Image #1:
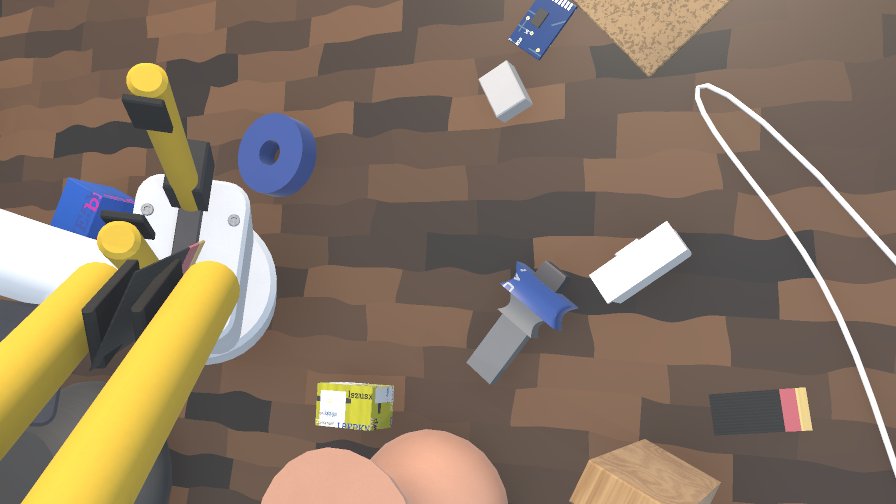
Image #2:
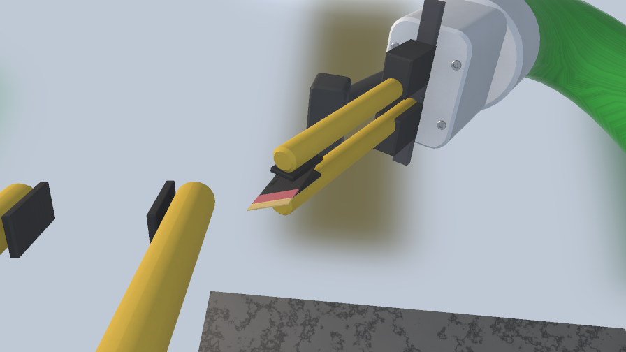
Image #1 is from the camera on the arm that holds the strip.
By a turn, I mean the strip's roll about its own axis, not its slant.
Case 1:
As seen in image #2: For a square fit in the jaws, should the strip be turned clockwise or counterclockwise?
clockwise
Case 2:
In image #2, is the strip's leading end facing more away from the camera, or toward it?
toward
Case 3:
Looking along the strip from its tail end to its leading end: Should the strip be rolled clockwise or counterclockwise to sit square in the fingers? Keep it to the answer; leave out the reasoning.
counterclockwise
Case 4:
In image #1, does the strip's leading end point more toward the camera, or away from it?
away
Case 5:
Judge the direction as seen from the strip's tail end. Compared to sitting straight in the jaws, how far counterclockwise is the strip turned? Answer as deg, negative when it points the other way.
-27
